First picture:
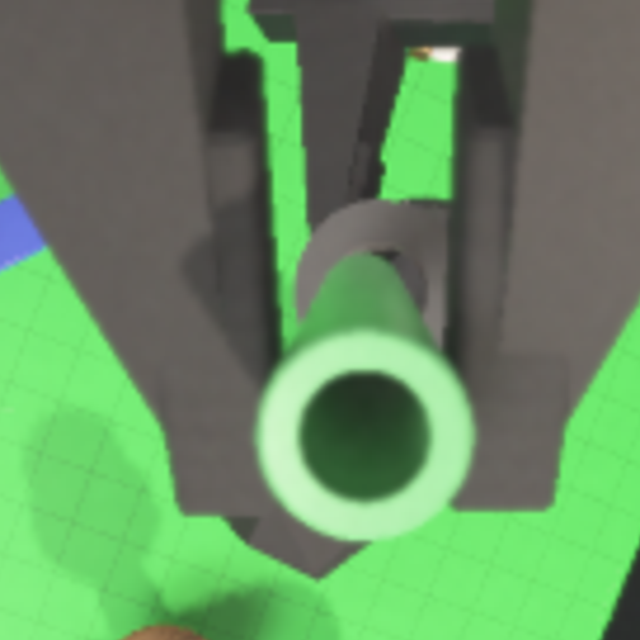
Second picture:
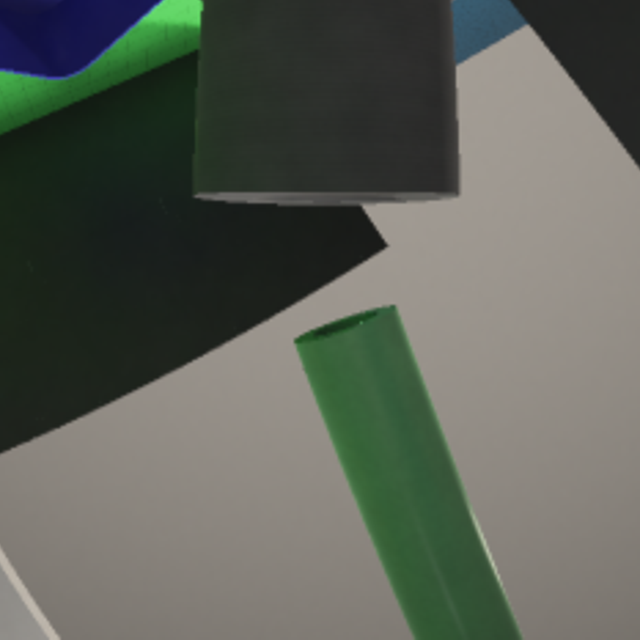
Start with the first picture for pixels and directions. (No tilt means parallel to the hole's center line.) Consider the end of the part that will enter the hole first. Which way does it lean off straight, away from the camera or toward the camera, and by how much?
Away from the camera, 19°
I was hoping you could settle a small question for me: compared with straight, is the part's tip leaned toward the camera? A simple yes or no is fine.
No
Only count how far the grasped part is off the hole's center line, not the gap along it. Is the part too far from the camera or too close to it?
Too close to the camera, by 1.7 mm.
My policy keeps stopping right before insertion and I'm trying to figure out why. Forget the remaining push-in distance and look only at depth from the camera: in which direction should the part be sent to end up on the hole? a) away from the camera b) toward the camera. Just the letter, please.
a
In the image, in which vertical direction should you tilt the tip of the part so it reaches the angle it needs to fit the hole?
Down
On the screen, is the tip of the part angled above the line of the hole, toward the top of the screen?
Yes
